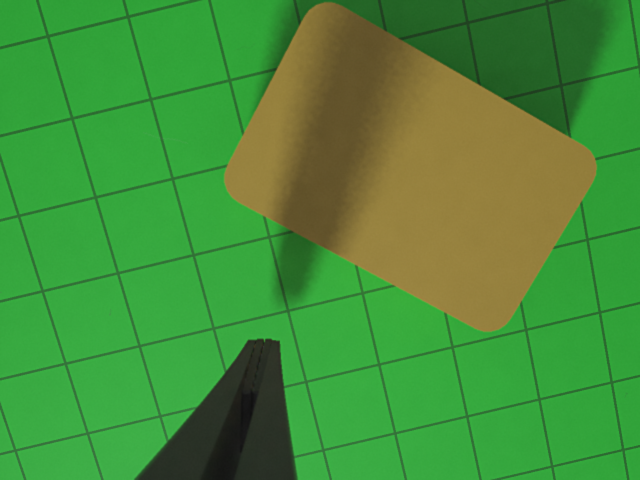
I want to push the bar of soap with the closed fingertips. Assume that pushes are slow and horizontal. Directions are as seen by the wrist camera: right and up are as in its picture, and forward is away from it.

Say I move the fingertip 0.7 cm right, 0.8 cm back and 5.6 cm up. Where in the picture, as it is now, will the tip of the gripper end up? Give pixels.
(288, 158)

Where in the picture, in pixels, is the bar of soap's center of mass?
(403, 173)

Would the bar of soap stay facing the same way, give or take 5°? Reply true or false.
false

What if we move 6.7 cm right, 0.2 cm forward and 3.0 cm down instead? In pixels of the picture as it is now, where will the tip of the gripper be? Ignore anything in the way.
(503, 468)

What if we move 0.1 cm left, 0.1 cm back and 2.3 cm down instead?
(260, 447)

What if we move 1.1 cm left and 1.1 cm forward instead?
(231, 354)

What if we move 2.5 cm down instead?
(263, 452)
